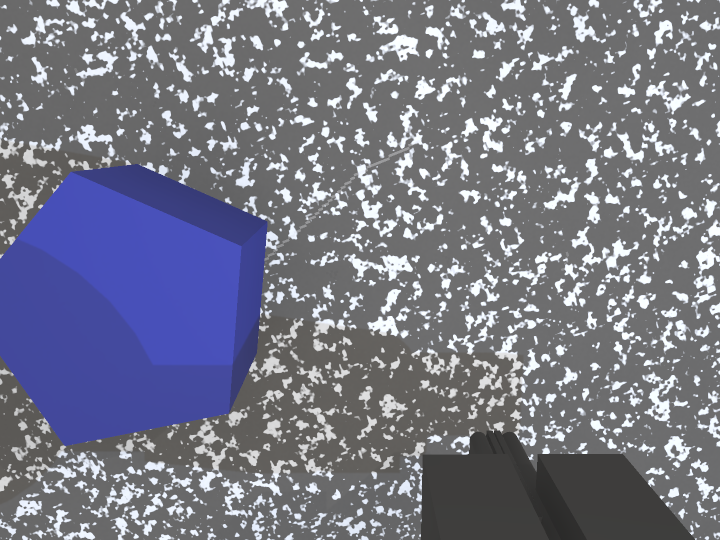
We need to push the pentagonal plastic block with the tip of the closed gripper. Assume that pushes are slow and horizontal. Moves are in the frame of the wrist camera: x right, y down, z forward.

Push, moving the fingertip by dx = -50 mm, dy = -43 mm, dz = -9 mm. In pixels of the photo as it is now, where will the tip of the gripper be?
(220, 243)

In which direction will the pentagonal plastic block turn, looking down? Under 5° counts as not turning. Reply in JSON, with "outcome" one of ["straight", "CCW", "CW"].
{"outcome": "CCW"}
